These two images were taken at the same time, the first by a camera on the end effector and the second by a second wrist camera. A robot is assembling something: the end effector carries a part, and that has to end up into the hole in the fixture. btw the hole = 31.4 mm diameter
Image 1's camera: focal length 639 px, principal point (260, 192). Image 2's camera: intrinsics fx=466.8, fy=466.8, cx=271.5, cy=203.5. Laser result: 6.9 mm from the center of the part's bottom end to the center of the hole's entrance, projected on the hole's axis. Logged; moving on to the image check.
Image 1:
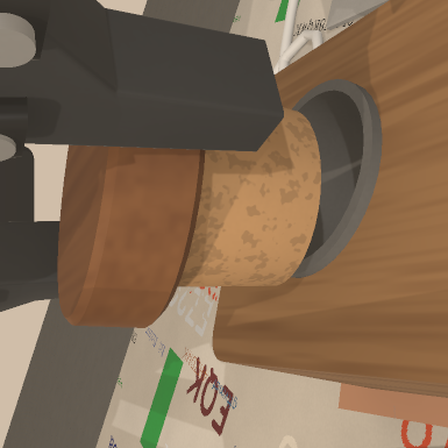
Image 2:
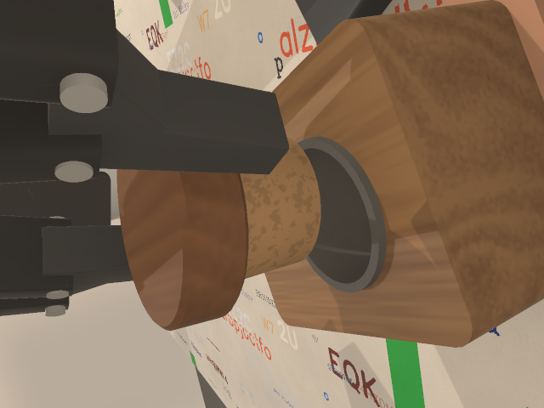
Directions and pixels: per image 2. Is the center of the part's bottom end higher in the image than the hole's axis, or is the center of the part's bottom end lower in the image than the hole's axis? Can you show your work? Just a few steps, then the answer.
Leading end at (282, 200), hole at (324, 216)
Gap along the axis ≈ 6.9 mm
Pushed straight in, it lands at (307, 191)
Its miss has a component of 29.0 px up in the image
Scale that way ≈ 4.4 px/mm
Offset = 29.0 / 4.4 = 6.6 mm
Answer: Higher
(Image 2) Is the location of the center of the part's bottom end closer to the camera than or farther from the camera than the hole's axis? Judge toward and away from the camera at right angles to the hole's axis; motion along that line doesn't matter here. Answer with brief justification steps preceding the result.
Image 2: leading end at (282, 200), hole at (324, 216)
Image 1: leading end at (277, 197), hole at (305, 175)
Let g be the gap along the axis, d the offset away from image 2's camera, and s the offset downward in image 2
s ≈ -6.6 mm
In image 2 it looks 7.5 mm out along the axis: 0.86 g + 0.51 d + 0.02 s = 7.5
In image 1 it looks 3.2 mm out along the axis: 0.87 g - 0.46 d + 0.18 s = 3.2
Solving: g = 6.8 mm, d = 3.4 mm
Answer: Farther
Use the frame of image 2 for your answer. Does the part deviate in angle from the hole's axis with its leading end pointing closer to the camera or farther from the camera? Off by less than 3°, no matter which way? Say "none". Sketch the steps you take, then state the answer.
If it were straight, the part would be seen about 63° from end-on
It's seen about 58° from end-on
Its tail end leans 63 - 58 = 5° closer to the camera, so its leading end points farther from the camera
Answer: Farther
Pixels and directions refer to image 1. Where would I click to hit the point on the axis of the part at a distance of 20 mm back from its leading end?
(157, 181)
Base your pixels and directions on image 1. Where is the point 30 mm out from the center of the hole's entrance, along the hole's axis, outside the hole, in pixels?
(146, 119)
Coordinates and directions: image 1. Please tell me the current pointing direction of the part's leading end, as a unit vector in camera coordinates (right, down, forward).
[0.91, 0.12, 0.40]
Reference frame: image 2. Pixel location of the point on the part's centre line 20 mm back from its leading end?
(199, 211)
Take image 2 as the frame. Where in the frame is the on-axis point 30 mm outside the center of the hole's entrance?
(200, 261)
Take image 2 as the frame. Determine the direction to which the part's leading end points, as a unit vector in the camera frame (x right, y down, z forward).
[0.86, -0.12, 0.50]
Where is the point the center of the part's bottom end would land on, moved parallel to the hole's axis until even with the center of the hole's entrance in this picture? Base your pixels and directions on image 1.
(311, 208)
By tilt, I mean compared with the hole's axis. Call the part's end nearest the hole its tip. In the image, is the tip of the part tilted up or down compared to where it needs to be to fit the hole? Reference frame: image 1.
up
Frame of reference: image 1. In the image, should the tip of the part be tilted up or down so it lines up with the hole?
down
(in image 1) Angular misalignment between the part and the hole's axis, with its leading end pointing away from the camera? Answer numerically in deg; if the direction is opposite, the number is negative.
-2
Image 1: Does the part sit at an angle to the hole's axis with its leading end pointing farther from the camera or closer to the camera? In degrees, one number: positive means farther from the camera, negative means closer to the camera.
-2
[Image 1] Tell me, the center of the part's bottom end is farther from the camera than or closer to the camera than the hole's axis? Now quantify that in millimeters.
5.5 mm closer
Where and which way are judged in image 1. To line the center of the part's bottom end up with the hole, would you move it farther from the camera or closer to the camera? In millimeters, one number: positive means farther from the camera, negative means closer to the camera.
+5.5
